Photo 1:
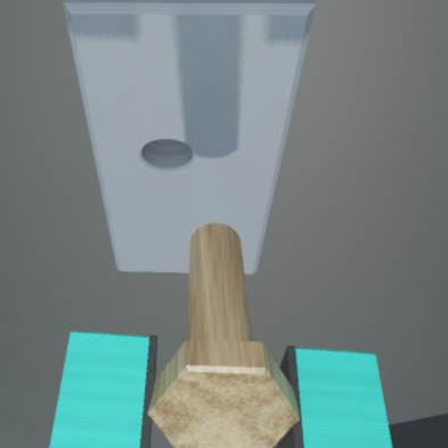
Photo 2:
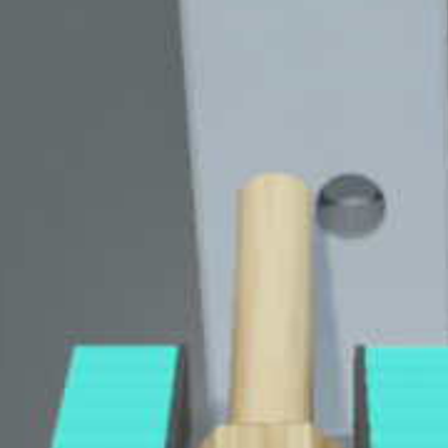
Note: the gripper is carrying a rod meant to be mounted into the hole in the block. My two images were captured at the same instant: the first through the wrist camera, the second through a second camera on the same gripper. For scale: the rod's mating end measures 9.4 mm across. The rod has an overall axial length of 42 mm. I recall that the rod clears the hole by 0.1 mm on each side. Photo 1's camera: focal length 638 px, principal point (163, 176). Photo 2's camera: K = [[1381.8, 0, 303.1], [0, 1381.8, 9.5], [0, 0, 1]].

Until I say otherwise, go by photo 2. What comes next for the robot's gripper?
Tilt the rod's rear end 3° to the left and 30° nearer to the camera, pivoting on its tip. Shift the rod 10 mm to the right and 8 mm further from the camera. Then push it straight in.
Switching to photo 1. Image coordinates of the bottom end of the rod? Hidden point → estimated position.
(215, 240)
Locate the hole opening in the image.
(167, 155)
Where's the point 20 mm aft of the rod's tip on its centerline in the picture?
(218, 309)
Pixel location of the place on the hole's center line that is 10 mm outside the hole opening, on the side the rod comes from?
(165, 201)
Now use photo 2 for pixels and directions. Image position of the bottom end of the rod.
(275, 188)
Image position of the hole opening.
(350, 207)
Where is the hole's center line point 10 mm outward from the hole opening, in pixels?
(350, 238)
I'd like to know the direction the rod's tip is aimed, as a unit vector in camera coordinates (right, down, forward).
[0.00, -0.71, 0.71]
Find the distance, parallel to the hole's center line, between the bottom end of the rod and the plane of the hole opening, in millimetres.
13 mm
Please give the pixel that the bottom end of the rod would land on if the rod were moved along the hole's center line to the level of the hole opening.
(280, 151)
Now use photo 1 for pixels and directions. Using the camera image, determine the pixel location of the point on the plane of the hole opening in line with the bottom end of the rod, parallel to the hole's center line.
(214, 181)
